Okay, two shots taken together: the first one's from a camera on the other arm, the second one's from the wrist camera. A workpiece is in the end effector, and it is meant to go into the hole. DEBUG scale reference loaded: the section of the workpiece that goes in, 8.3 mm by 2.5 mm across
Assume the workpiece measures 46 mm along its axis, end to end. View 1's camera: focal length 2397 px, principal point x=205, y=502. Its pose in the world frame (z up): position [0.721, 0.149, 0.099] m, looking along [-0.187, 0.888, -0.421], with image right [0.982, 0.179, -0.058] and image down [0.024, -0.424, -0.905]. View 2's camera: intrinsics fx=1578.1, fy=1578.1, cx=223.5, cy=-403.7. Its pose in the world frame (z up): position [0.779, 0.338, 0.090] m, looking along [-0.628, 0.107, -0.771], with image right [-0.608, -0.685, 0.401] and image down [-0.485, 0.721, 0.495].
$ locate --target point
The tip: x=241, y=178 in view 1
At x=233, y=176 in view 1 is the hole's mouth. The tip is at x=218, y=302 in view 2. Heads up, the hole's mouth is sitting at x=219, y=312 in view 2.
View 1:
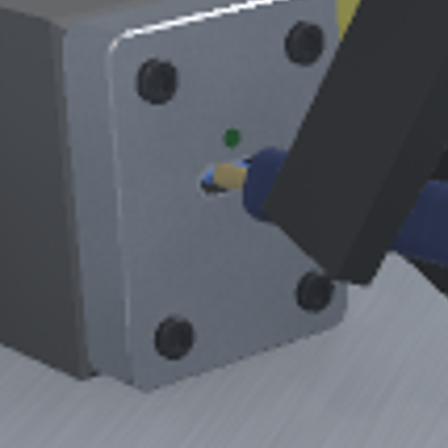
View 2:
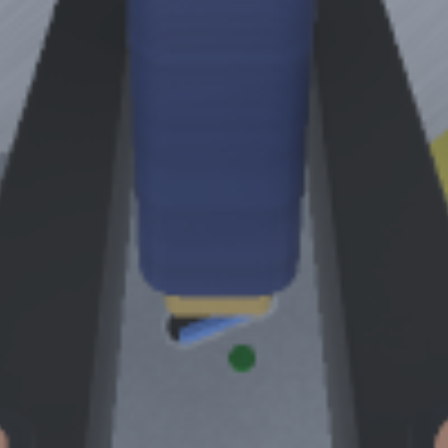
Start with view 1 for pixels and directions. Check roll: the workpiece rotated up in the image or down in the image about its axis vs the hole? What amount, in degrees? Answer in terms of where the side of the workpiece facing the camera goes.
23 degrees up
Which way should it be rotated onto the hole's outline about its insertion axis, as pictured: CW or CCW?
CCW
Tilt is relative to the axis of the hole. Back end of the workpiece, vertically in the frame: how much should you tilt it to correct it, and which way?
3°, down
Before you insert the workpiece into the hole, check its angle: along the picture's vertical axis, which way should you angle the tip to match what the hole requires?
Up
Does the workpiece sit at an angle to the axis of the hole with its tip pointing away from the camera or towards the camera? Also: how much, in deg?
1 degree away
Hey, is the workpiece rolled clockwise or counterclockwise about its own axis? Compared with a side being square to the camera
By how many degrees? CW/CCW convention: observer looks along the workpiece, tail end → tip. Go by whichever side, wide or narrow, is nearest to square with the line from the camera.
0 degrees
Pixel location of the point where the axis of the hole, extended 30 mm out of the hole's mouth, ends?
x=424, y=237
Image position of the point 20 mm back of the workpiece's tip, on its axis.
x=367, y=207
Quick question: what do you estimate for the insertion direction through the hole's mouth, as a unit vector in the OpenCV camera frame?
[-0.61, -0.30, 0.73]
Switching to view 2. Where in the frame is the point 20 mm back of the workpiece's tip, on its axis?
x=219, y=146
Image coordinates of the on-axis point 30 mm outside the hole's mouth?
x=219, y=46
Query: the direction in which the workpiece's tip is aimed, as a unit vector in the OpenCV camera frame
[-0.01, 0.81, 0.59]
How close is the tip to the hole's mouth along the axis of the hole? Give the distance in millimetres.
1.3 mm
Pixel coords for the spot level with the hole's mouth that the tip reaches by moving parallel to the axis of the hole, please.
x=218, y=312
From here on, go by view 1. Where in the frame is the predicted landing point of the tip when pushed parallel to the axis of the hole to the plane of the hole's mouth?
x=234, y=176
